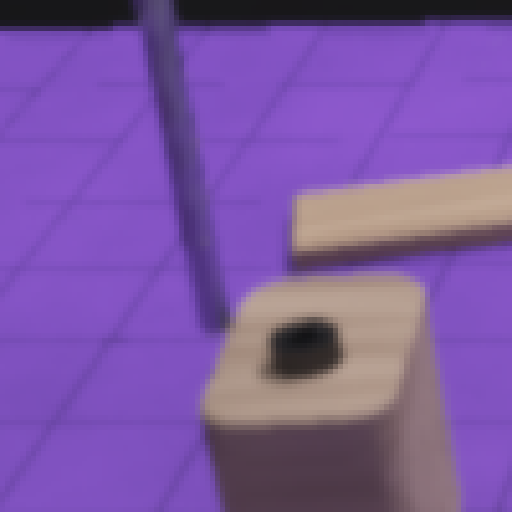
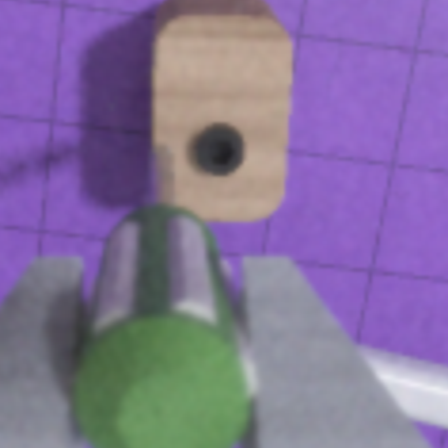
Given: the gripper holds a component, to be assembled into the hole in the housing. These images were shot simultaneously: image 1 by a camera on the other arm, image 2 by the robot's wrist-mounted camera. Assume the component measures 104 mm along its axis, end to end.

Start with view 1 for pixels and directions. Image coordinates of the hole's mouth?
(303, 335)
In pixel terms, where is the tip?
(215, 329)
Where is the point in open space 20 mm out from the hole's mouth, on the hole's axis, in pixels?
(268, 165)
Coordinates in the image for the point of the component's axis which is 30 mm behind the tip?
(164, 56)
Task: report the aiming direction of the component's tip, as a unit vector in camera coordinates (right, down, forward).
[0.05, 0.89, 0.45]
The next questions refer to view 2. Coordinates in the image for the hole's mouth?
(220, 152)
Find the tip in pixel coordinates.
(160, 153)
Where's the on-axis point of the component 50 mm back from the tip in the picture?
(160, 226)
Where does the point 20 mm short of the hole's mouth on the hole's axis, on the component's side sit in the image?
(227, 191)
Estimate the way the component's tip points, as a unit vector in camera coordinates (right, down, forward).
[0.00, -0.24, 0.97]
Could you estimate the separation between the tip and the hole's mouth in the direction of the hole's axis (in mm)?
1.3 mm
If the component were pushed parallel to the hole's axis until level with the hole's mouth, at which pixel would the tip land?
(160, 150)
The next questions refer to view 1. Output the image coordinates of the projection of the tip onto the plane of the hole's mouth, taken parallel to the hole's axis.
(218, 340)
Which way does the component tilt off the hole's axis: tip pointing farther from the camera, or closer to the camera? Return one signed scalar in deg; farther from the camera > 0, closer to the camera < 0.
-6
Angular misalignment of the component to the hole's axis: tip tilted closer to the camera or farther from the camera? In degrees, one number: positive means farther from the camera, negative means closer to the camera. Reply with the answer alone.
-6
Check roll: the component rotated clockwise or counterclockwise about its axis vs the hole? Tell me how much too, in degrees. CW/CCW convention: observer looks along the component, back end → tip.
Unclear from this view: somewhere between 18° clockwise and 21° counterclockwise. I'd look again from closer, or from another side.
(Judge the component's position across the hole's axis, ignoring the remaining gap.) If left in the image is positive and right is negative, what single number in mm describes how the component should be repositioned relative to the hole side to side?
-8.7 mm
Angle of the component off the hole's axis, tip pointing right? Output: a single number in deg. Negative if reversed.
-2
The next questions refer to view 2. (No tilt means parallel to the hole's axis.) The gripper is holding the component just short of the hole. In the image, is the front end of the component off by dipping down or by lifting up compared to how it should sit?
down
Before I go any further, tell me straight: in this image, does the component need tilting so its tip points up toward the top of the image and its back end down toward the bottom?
Yes
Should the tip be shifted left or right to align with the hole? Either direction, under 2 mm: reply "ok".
Right
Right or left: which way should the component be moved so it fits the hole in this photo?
right
